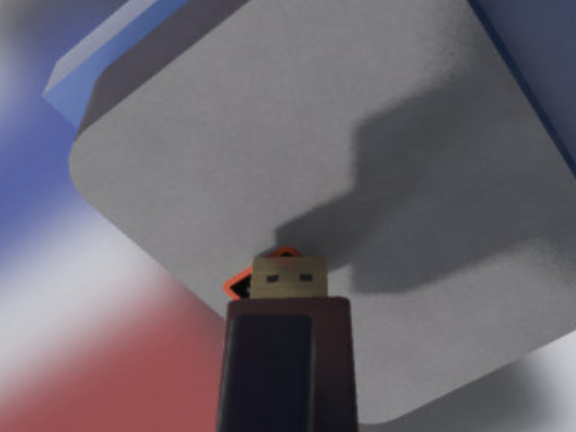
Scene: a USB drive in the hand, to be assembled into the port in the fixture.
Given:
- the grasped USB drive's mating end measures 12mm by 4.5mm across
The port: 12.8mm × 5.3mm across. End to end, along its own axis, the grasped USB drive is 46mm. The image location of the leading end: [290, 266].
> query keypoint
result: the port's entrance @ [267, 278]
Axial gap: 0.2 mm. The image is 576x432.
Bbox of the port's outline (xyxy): [227, 249, 307, 305]
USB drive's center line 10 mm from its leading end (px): [289, 307]
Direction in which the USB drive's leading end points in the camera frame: [-0.05, -0.70, 0.72]
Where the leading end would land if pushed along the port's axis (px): [290, 265]
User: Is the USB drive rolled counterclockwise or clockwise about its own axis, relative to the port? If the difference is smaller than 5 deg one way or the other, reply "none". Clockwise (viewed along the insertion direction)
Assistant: Clockwise
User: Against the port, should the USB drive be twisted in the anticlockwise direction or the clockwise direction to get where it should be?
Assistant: anticlockwise
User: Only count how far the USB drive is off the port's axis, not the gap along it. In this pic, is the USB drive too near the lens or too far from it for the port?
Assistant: Too near
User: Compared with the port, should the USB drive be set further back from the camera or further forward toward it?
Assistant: Further back
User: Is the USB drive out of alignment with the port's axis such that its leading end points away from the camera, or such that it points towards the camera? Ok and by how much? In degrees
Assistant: Away, 1 deg
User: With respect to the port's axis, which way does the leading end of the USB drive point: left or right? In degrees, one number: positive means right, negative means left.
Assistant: 1
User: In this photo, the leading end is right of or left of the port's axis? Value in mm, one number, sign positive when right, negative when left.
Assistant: 3.7
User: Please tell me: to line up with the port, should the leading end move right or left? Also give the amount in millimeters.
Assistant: Left, 3.7 mm
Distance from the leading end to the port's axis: 4.7 mm
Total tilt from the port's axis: 1 deg
